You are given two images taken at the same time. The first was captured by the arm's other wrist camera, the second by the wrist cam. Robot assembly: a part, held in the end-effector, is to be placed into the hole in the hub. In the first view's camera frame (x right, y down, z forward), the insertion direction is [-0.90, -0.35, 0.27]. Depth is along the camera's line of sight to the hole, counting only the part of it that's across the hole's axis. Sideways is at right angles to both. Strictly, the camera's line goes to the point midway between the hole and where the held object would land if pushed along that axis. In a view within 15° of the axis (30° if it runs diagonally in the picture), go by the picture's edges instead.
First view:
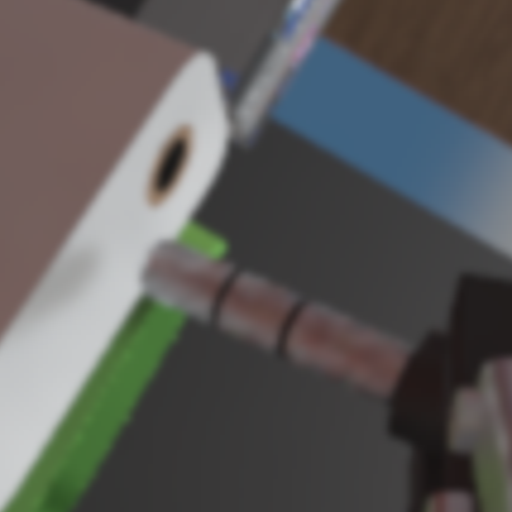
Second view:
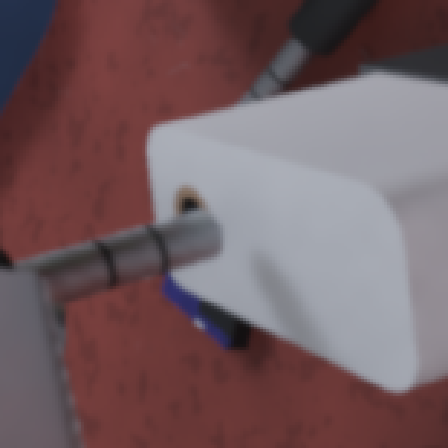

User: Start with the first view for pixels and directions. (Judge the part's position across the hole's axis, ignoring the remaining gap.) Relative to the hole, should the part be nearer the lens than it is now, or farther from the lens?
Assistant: Farther

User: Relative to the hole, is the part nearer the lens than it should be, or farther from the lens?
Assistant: Nearer

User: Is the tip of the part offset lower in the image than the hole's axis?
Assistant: yes

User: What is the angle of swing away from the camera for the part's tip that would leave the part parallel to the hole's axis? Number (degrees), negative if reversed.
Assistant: -0.7
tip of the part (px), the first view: [149, 262]
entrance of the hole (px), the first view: [170, 165]
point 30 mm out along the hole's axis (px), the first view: [427, 281]
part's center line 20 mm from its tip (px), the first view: [322, 341]
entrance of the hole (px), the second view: [193, 220]
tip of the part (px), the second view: [214, 232]
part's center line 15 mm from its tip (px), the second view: [113, 261]
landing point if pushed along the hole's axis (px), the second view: [235, 226]
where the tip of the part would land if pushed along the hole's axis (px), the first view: [122, 248]
